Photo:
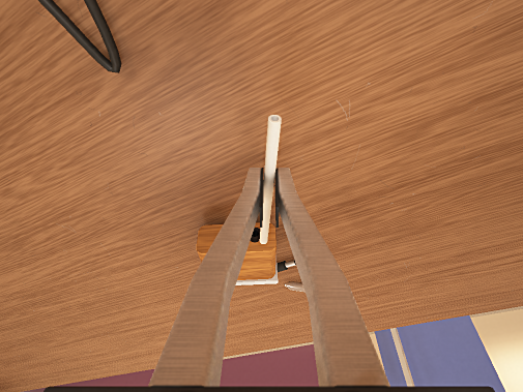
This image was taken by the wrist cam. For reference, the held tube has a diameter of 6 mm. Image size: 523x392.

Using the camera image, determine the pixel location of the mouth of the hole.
(254, 233)
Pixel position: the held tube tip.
(263, 240)
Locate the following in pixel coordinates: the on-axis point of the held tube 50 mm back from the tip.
(267, 202)
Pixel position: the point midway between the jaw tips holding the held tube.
(269, 176)
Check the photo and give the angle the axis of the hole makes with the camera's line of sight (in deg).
31 deg
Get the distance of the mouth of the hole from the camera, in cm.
25.1 cm
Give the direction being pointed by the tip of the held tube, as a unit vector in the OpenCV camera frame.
[-0.06, 0.65, 0.75]
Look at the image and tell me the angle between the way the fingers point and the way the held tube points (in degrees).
71 deg
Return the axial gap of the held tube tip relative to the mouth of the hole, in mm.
20.1 mm
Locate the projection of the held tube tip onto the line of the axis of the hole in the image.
(254, 220)
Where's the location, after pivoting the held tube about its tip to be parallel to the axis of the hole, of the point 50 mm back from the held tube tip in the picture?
(262, 200)
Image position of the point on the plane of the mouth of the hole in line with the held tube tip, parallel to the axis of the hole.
(263, 253)
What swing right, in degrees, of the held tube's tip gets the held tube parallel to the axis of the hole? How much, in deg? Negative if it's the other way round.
3
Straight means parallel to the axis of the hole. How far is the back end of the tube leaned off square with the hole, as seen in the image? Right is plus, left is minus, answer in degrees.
3°
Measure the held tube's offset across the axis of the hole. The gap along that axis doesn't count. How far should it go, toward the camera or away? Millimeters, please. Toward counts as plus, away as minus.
-18.8 mm
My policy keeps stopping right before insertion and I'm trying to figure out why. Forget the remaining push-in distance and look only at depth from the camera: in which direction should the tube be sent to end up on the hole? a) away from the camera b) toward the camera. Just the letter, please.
a
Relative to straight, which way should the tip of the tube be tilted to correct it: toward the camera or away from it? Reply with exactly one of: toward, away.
toward
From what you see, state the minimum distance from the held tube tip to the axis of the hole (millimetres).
20.0 mm
